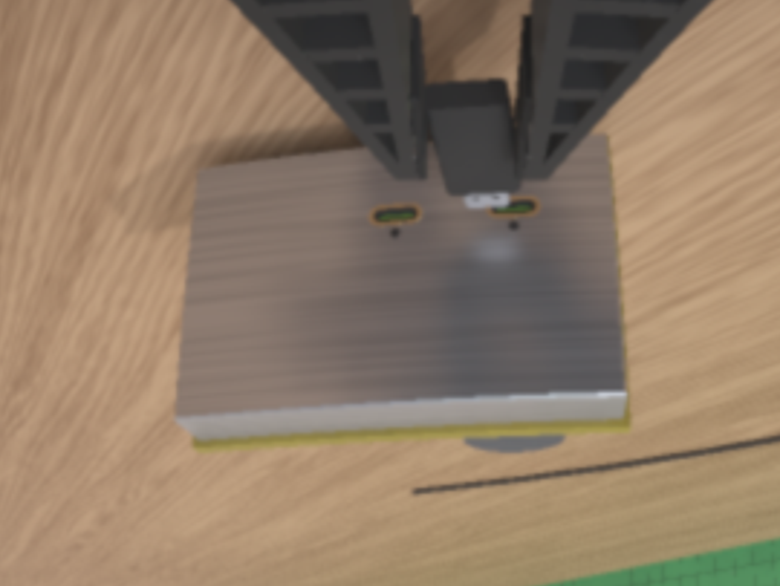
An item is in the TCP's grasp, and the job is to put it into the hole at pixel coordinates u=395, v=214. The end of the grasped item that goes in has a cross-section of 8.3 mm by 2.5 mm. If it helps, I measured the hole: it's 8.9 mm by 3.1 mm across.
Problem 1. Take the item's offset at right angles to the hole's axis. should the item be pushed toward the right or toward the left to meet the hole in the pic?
toward the left

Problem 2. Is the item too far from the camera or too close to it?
Too close to the camera, by 6.6 mm.

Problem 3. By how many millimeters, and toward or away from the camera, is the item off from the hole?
6.6 mm toward the camera.

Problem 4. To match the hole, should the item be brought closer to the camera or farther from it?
Farther
